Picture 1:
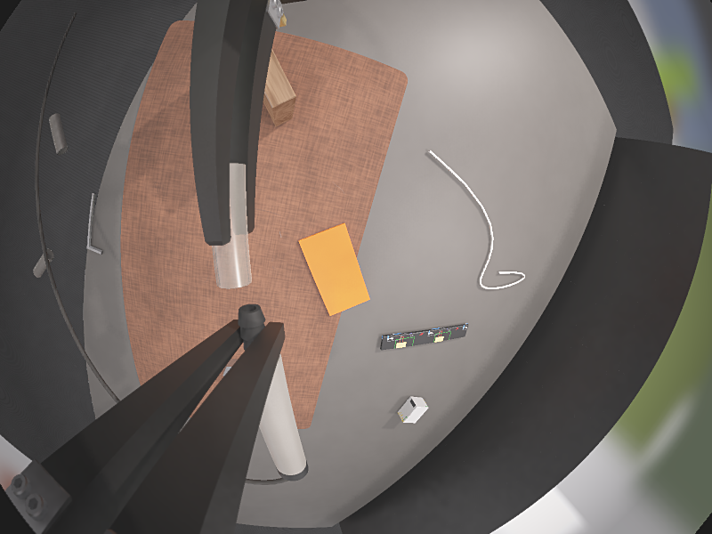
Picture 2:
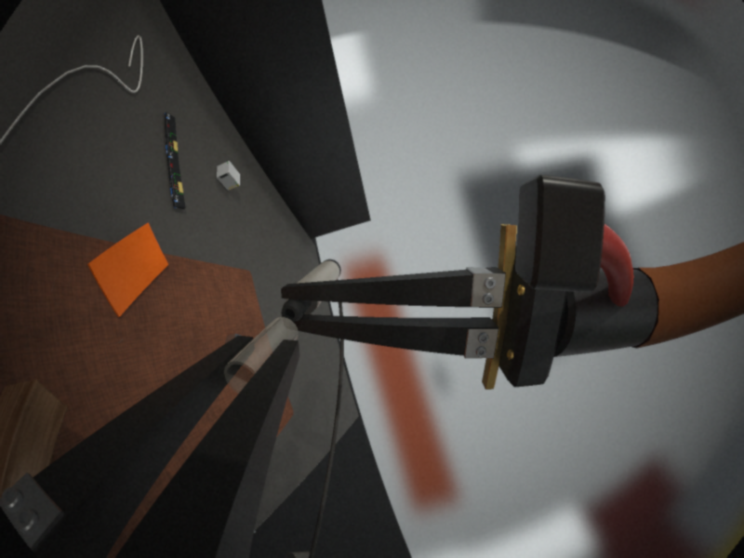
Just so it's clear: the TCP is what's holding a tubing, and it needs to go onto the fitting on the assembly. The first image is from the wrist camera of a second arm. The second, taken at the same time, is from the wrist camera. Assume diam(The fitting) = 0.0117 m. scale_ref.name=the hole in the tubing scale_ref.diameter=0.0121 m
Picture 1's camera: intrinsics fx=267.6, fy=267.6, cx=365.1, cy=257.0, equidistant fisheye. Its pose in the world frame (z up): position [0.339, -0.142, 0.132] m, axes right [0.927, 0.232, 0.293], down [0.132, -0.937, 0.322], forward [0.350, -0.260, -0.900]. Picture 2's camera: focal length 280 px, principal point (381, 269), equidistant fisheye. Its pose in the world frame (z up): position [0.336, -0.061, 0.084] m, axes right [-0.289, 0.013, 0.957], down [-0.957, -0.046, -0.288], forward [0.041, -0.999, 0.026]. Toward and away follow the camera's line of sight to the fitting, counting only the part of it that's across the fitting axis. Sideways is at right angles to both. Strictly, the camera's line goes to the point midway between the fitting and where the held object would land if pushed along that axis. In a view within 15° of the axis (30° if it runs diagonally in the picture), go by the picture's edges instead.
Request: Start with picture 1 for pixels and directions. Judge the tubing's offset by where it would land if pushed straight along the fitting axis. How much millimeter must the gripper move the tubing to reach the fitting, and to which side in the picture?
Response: 4 mm to the right

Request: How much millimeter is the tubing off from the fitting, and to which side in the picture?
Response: 4 mm to the left
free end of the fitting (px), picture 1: (249, 308)
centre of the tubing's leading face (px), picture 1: (234, 283)
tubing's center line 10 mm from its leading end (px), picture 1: (231, 258)
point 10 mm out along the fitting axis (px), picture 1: (245, 285)
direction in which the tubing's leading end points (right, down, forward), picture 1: [-0.01, 0.97, 0.23]
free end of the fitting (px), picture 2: (289, 314)
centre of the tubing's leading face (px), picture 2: (284, 331)
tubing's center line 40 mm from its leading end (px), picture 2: (247, 373)
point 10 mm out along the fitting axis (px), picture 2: (283, 321)
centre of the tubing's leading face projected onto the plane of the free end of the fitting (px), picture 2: (291, 322)
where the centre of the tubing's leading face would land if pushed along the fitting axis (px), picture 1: (238, 308)
